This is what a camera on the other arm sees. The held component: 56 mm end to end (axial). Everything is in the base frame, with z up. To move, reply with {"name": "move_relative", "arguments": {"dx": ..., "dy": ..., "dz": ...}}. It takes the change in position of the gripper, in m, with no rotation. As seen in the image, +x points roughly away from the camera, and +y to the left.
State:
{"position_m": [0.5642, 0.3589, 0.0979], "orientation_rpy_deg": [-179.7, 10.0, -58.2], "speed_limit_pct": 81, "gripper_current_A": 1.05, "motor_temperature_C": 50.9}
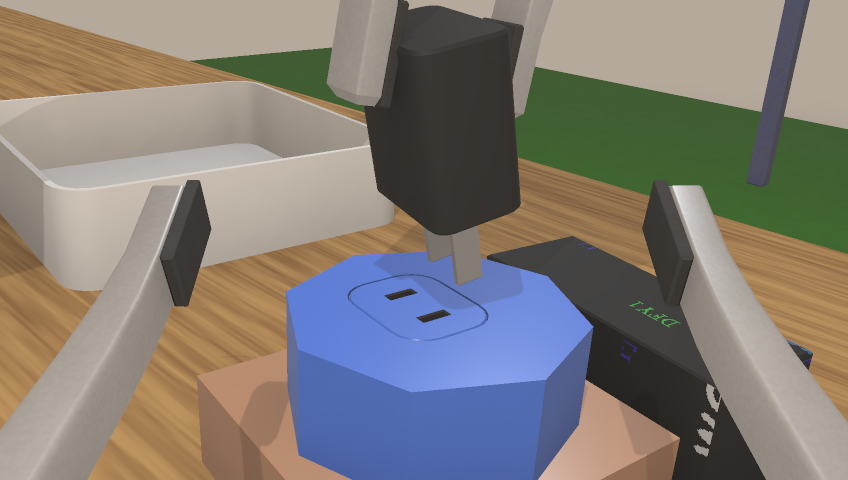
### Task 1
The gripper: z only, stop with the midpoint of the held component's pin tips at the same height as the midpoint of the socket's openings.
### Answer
{"name": "move_relative", "arguments": {"dx": 0.0000, "dy": 0.0000, "dz": -0.0080}}
